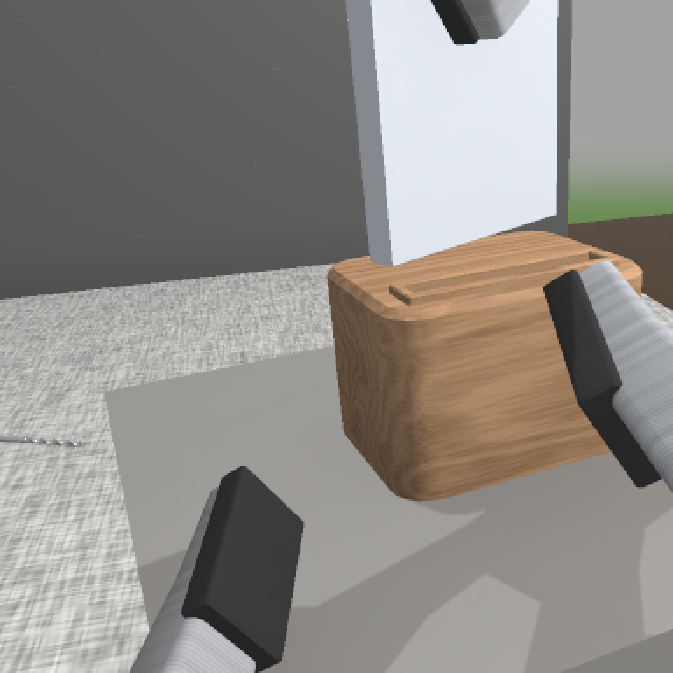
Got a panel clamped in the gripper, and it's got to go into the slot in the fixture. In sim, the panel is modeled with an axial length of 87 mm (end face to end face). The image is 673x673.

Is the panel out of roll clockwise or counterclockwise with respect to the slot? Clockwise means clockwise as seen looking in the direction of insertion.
Counterclockwise

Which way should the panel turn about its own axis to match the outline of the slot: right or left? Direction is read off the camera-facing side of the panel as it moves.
Left

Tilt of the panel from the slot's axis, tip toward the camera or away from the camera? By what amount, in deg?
Away, 1 degree

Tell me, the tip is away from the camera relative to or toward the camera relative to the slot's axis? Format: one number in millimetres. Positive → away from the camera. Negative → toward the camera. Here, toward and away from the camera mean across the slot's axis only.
-16

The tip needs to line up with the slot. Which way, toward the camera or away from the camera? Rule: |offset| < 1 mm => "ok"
Away

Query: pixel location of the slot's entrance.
(507, 270)

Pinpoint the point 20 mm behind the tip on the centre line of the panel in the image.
(466, 136)

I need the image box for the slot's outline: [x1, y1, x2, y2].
[401, 251, 606, 292]

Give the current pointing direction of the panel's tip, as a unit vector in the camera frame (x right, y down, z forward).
[0.07, 0.91, 0.42]

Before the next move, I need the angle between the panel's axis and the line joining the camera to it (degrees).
76 degrees

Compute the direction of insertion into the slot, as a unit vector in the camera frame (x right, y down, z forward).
[0.06, 0.91, 0.41]

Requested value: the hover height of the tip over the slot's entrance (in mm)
12 mm

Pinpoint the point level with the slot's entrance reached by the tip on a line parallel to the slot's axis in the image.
(472, 292)

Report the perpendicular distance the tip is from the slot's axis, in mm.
18 mm
